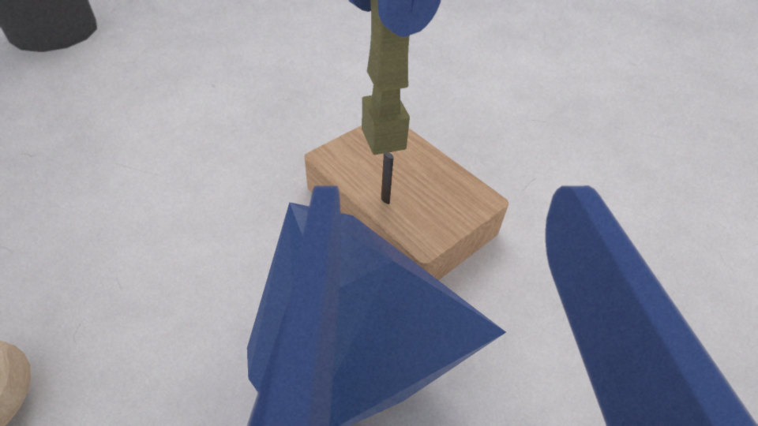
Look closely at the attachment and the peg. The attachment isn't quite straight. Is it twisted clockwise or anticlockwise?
clockwise
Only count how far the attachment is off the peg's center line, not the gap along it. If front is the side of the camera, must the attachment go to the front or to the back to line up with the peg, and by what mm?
To the back, 2.3 mm.
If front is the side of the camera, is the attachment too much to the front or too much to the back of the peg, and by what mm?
Too much to the front, 2.3 mm.
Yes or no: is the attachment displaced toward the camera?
Yes
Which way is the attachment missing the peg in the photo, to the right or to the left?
It's missing it to the left.
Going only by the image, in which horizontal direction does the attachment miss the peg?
Leftward
